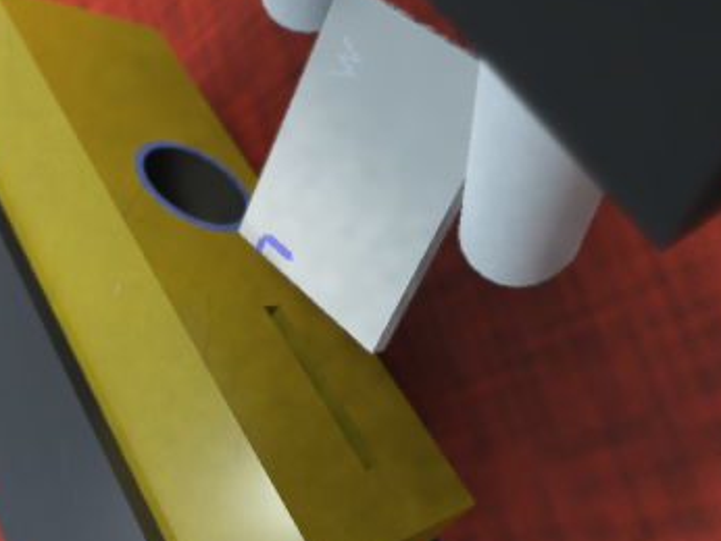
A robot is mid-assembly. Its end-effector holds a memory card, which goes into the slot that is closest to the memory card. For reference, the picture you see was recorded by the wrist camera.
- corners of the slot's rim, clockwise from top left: (263, 306), (280, 305), (381, 465), (366, 470)

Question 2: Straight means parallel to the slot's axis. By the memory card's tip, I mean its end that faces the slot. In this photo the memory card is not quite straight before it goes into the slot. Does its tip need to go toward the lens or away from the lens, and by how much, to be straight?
Away from the lens, 6°
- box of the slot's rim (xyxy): [263, 305, 381, 470]
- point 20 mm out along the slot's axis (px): (417, 273)
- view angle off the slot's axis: 52°
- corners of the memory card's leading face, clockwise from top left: (237, 233), (250, 232), (382, 351), (371, 354)

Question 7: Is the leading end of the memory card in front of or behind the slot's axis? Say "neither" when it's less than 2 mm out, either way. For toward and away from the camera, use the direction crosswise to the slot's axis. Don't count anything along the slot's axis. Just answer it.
neither
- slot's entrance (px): (320, 382)
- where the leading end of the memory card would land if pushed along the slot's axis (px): (267, 338)

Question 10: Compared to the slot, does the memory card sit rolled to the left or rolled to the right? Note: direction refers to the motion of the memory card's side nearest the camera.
right

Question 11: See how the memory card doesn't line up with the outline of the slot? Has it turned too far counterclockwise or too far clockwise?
counterclockwise

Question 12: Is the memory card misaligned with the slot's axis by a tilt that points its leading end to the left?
no

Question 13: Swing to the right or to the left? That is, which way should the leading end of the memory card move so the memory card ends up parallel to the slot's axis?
left
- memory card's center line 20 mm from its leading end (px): (378, 135)
